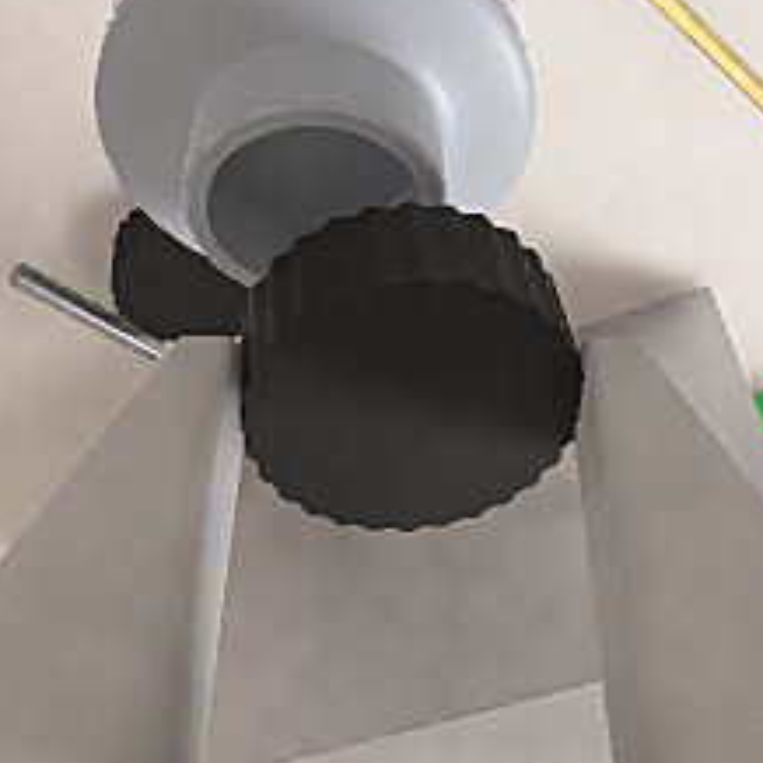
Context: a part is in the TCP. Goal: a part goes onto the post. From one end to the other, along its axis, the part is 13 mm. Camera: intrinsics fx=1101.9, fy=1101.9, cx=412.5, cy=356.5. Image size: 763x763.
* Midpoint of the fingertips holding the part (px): [409, 373]

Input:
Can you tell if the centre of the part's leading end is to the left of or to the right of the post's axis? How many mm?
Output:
Right, 9.7 mm

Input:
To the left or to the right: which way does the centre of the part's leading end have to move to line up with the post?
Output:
Left
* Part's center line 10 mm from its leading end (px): [412, 398]
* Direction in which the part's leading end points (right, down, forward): [-0.11, -0.65, 0.75]

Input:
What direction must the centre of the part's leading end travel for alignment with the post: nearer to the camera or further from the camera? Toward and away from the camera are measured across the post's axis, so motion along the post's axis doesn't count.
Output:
Nearer
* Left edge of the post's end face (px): [187, 213]
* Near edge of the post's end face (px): [311, 109]
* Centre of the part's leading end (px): [402, 337]
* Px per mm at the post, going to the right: 8.9
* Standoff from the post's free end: 11.2 mm

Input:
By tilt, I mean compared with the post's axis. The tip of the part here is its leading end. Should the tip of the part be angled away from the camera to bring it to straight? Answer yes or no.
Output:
no

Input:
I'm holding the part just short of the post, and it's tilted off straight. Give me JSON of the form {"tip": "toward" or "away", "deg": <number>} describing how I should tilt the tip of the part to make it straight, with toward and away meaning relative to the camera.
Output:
{"tip": "toward", "deg": 8}
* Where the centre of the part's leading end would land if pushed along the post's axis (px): [399, 267]
